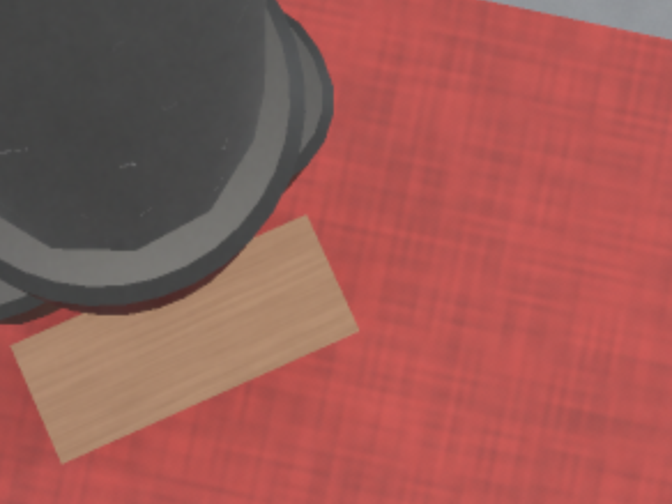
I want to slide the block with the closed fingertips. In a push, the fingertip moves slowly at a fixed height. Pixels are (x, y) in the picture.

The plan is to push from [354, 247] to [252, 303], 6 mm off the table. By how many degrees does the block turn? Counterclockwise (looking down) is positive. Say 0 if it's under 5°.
0

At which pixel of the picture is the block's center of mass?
[183, 339]

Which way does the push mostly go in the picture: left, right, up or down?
left
